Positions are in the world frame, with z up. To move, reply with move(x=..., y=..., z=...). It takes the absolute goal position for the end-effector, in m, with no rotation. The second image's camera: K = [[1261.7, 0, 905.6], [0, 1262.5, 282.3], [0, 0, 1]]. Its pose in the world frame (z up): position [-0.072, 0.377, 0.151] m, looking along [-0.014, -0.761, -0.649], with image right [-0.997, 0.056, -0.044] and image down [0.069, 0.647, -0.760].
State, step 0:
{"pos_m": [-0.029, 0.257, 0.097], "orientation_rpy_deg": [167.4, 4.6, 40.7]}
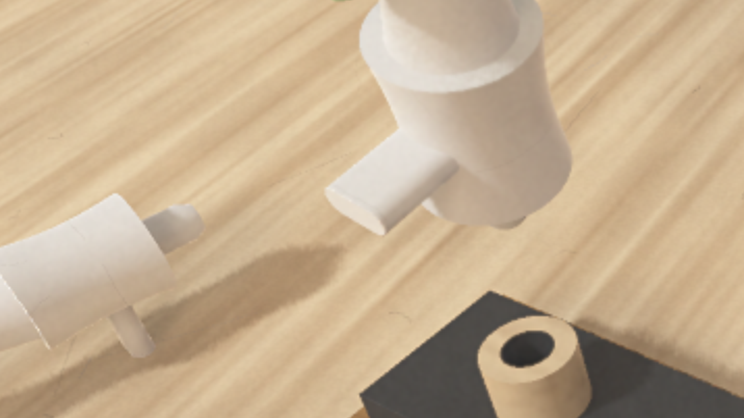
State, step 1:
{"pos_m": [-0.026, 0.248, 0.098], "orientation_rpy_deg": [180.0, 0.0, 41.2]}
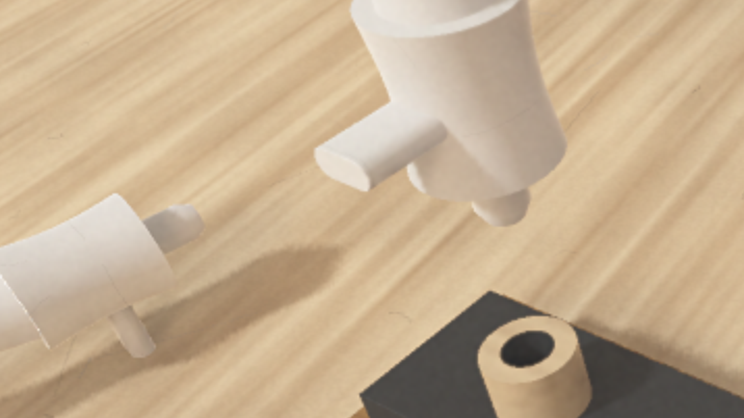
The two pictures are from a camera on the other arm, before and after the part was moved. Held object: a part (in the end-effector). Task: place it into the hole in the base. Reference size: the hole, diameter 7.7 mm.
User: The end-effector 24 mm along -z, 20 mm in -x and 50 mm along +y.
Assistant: move(x=-0.046, y=0.298, z=0.074)

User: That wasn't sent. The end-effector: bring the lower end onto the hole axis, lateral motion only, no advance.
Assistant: move(x=-0.022, y=0.246, z=0.098)
